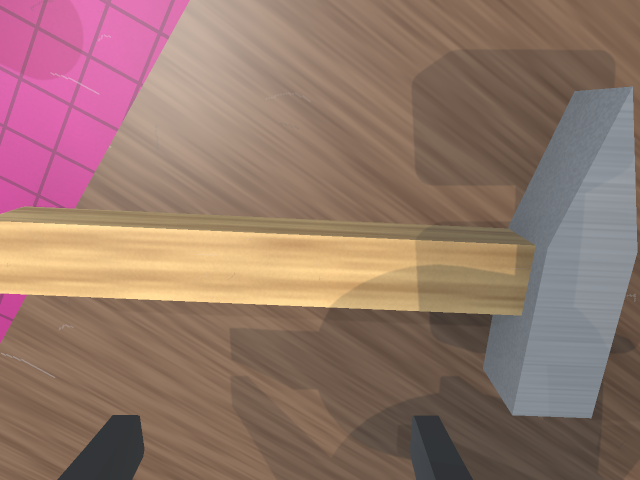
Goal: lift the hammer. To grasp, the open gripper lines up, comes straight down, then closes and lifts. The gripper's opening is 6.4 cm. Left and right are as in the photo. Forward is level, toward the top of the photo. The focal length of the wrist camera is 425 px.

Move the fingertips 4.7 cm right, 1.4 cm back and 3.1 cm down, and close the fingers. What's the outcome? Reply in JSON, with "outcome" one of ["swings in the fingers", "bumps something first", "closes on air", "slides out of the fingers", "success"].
{"outcome": "bumps something first"}

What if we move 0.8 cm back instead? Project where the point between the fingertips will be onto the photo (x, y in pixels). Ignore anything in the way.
[277, 458]

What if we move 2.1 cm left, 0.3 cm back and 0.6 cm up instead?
[183, 463]

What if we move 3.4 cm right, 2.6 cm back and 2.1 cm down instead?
[400, 453]

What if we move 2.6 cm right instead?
[386, 432]
